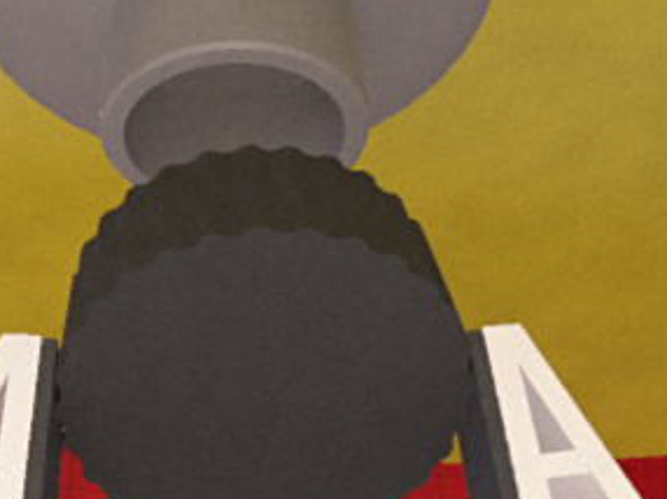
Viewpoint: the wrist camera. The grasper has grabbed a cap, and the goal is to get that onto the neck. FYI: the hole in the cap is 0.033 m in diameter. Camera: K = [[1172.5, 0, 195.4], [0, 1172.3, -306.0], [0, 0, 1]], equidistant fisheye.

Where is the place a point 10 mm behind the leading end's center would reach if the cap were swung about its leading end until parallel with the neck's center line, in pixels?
(258, 387)
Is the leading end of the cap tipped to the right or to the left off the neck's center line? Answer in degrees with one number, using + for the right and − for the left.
-2
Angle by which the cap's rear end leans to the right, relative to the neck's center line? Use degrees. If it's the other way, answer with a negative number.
2
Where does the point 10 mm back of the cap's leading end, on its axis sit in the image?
(261, 357)
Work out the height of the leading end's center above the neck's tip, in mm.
20.8 mm
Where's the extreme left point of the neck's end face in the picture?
(105, 141)
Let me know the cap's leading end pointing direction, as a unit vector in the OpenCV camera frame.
[-0.01, -0.03, 1.00]
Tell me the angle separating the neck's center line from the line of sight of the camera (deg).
50°
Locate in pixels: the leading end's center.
(255, 306)
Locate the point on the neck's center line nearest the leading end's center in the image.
(239, 287)
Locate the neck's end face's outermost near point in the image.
(230, 49)
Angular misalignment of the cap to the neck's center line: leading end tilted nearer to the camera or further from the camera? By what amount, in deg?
Further, 26°
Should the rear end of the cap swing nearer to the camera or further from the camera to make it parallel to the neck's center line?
Further
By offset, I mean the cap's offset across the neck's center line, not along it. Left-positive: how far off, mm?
-1.6 mm
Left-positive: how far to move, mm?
1.6 mm
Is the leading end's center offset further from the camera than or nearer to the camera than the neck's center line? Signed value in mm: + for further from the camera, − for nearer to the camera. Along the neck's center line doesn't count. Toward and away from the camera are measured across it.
4.1
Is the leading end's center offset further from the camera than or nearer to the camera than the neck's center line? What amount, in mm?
Further, 4.1 mm
